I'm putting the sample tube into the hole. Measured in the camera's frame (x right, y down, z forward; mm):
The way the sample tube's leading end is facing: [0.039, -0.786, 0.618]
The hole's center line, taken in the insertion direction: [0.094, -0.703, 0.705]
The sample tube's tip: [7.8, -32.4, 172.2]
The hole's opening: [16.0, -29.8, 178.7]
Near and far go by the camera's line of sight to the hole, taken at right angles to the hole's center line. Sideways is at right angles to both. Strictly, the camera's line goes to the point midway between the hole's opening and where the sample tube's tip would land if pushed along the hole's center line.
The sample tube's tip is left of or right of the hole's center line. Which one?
left
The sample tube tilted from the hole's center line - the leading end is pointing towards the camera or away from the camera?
towards
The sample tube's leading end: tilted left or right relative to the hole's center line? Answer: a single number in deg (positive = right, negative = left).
-3
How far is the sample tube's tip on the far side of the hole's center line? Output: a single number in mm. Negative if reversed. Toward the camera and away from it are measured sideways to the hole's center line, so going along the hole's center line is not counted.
-6.3
